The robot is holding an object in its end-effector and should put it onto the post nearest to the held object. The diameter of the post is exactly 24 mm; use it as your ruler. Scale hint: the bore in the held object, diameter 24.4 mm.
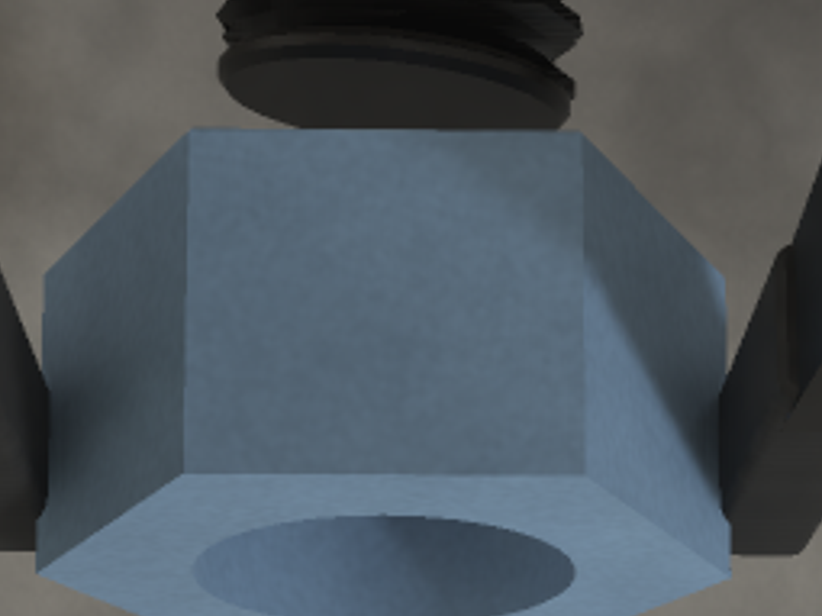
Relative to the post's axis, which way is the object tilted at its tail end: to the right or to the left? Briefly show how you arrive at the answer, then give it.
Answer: Leading end at x=385, y=272
20 mm back along its center line: x=383, y=569
If it were straight, that would be at x=354, y=581
The difference has a component of 27.9 px to the right
At about 15.39 px/mm, that's 27.9 / 15.39 = 1.8 mm
Its tail end leans asin(1.8 / 20) = 5° that way, so its leading end points to the left
Answer: right
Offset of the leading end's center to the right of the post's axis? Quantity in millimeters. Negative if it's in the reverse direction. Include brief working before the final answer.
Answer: Leading end at x=385, y=272, post at x=392, y=107
Gap along the axis ≈ 10.6 mm
Pushed straight on, it lands at x=402, y=104
Its miss has a component of 9.3 px to the right
Scale that way ≈ 15.45 px/mm
Offset = 9.3 / 15.45 = 0.6 mm
Answer: 0.6
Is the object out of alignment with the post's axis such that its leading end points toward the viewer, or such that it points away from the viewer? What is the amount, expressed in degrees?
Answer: away, 15°
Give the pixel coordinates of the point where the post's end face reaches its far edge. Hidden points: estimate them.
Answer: x=389, y=145
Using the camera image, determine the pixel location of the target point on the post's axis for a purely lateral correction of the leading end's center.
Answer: x=375, y=273
